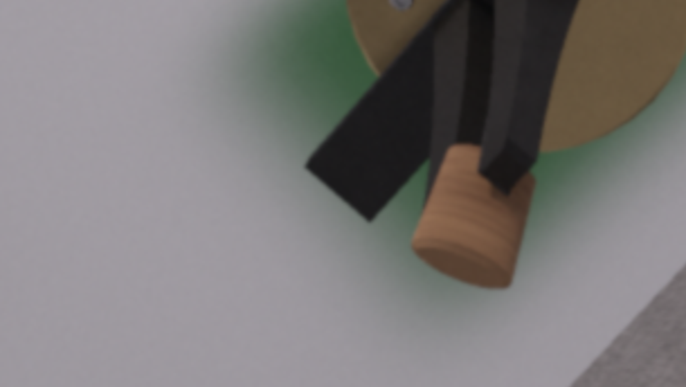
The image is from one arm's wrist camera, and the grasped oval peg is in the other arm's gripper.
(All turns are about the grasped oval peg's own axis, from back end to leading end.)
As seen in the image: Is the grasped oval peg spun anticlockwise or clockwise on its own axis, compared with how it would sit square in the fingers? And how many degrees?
anticlockwise, 22.9°

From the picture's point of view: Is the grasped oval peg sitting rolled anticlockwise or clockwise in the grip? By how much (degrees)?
anticlockwise, 22.9°
